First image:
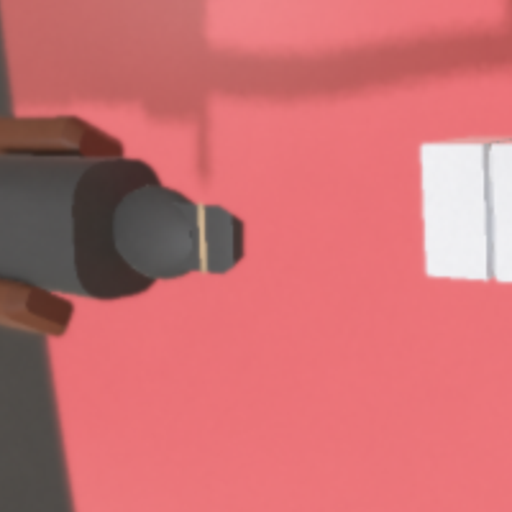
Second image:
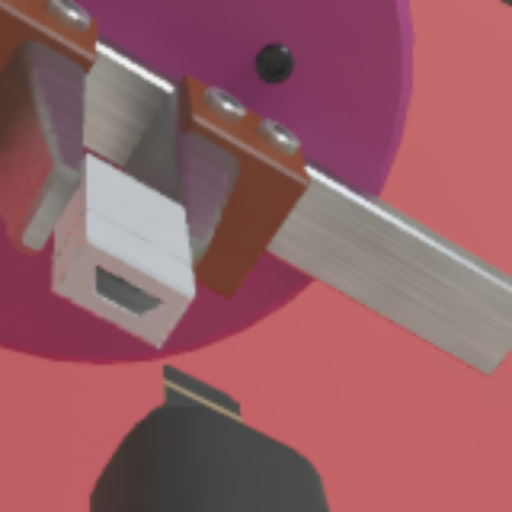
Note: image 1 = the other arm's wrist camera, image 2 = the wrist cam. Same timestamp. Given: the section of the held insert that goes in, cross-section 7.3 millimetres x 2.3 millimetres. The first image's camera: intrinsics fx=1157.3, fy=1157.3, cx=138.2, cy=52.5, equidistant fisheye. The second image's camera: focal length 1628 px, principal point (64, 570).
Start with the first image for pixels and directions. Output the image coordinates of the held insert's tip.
(238, 239)
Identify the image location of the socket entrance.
(441, 205)
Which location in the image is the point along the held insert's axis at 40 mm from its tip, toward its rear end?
(14, 218)
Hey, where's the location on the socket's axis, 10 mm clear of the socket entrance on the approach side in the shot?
(357, 202)
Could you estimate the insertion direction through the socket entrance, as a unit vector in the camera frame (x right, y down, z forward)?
[0.66, -0.05, -0.75]
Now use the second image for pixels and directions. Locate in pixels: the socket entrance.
(123, 294)
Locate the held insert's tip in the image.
(193, 388)
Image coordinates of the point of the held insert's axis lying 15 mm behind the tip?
(203, 479)
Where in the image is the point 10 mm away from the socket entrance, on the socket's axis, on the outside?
(125, 340)
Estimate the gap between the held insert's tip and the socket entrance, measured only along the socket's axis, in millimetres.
22.6 mm
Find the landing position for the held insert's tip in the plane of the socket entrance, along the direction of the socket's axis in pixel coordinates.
(181, 278)
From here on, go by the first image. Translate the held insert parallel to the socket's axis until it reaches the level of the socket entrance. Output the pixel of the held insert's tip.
(418, 253)
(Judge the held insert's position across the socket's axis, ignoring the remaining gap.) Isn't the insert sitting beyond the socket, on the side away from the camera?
No
